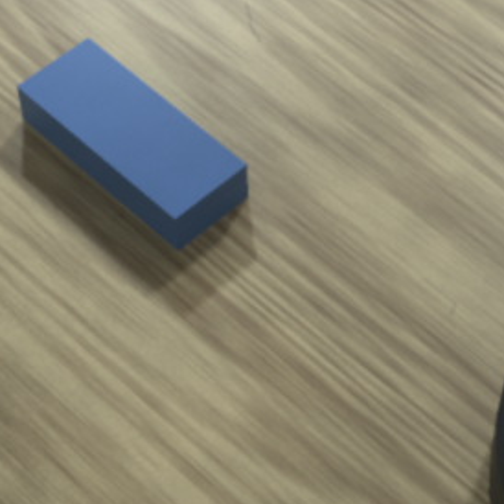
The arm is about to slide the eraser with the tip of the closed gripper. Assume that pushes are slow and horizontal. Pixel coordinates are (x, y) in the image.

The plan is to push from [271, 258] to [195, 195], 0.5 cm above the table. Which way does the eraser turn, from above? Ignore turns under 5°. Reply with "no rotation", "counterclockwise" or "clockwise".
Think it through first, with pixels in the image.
In the image, it goes mostly left.
The center of mass is at [131, 141].
The push's line passes through the center of mass.
Pushing left, through the center of mass, slides it with almost no turn.
Answer: no rotation
